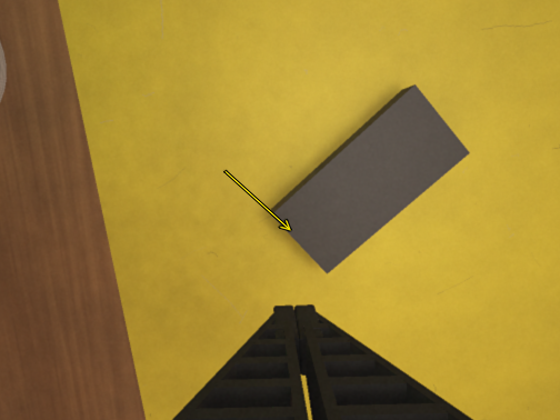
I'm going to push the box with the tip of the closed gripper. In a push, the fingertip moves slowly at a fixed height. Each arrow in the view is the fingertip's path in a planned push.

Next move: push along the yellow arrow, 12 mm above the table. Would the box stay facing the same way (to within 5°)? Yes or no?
No
